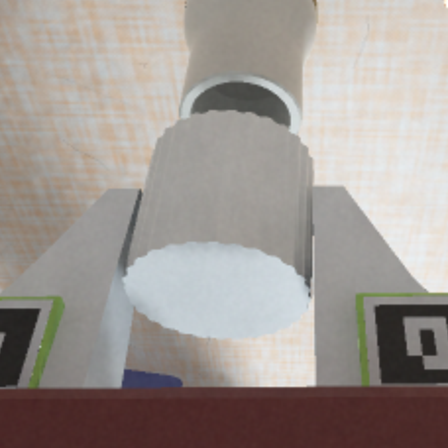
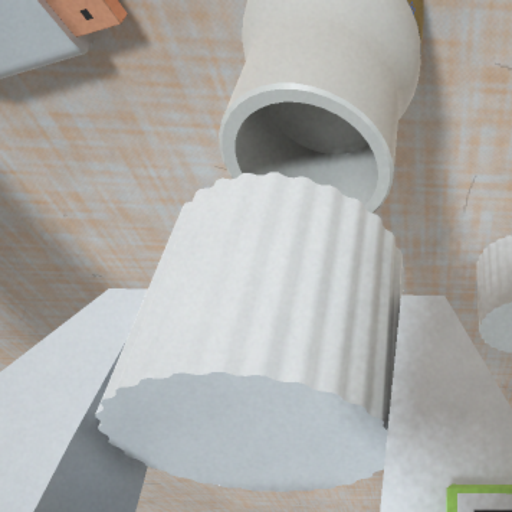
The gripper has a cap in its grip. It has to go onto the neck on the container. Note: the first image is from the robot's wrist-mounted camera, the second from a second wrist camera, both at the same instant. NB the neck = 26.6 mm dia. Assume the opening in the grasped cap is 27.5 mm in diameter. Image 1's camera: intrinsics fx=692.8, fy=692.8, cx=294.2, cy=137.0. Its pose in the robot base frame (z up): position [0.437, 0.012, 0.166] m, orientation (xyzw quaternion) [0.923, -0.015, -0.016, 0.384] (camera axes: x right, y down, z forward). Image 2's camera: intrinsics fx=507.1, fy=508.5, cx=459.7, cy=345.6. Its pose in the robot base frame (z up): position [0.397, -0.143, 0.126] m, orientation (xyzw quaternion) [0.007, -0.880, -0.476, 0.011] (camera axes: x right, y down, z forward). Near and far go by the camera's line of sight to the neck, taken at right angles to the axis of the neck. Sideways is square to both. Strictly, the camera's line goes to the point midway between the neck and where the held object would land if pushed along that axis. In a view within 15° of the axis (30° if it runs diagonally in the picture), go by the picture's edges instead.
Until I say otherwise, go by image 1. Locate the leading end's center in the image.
(233, 167)
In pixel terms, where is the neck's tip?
(240, 120)
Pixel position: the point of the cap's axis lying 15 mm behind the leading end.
(225, 230)
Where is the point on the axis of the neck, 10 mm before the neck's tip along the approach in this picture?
(236, 153)
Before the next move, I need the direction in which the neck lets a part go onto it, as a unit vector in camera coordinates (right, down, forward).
[0.02, -0.71, 0.70]
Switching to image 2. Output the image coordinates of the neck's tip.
(308, 167)
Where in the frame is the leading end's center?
(295, 264)
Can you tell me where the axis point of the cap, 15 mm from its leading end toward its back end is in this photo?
(277, 349)
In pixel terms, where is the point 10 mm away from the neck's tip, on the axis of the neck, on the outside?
(298, 211)
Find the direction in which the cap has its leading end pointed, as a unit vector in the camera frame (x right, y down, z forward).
[-0.03, -0.82, 0.57]
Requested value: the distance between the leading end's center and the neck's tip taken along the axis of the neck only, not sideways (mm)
17.1
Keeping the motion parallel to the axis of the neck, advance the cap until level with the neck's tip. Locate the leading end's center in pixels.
(312, 186)
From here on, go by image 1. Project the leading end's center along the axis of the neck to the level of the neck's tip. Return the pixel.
(239, 107)
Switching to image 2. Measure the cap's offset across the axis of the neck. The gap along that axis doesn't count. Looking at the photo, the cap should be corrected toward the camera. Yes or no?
Yes
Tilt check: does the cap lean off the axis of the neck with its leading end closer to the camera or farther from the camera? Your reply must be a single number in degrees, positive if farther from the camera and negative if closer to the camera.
2
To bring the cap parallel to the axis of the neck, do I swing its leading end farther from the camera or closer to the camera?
closer
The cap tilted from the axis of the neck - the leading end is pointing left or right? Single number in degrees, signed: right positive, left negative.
0
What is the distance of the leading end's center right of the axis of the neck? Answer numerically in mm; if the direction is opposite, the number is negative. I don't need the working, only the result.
1.2
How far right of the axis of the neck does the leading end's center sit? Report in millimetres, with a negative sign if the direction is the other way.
1.2
